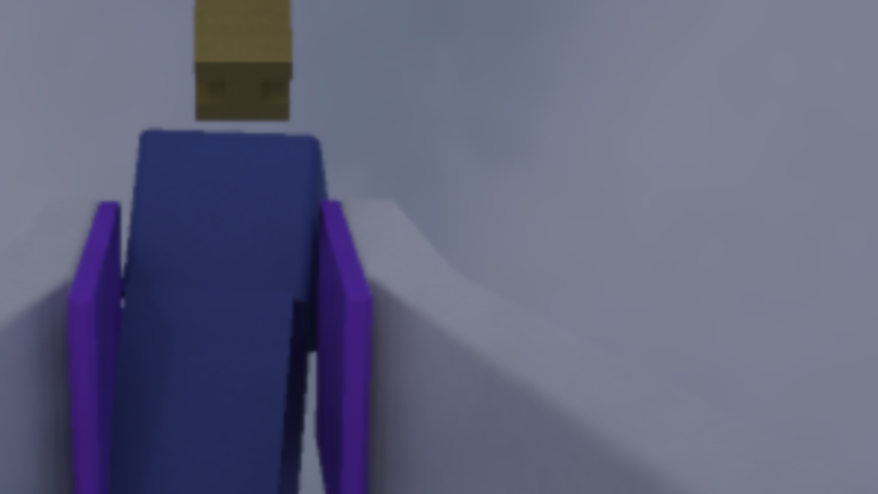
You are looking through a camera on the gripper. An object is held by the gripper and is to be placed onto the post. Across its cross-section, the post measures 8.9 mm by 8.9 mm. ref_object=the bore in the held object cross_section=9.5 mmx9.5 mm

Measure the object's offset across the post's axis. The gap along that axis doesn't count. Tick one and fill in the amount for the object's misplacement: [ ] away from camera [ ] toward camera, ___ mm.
Toward camera, 1.2 mm
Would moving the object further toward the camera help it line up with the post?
No
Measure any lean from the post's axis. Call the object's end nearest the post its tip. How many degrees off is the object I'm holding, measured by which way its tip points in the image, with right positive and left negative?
6°
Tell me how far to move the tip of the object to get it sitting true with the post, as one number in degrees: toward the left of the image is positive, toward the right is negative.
6°
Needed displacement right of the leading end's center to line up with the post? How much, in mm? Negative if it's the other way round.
0.5
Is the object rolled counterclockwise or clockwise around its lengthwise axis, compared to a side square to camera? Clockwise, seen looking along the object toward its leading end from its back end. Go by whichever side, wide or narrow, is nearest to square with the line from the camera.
Counterclockwise
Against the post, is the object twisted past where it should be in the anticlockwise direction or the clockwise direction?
anticlockwise
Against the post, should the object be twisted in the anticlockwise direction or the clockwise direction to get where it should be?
clockwise
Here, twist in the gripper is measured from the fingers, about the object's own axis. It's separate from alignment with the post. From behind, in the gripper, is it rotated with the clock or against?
against
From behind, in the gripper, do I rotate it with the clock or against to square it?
with
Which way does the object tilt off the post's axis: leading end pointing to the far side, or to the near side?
Near side
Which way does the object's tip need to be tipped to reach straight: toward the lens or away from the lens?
Away from the lens, by 12°.
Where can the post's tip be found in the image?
(243,92)
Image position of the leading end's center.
(238,166)
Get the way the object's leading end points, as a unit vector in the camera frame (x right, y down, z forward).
[0.09, -0.95, 0.29]
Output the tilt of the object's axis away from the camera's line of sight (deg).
67°
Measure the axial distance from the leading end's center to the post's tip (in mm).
9.0 mm
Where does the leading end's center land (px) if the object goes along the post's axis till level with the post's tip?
(237,84)
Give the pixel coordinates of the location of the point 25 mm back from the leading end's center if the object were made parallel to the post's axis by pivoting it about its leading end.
(241,423)
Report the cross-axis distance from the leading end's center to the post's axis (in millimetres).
1.3 mm
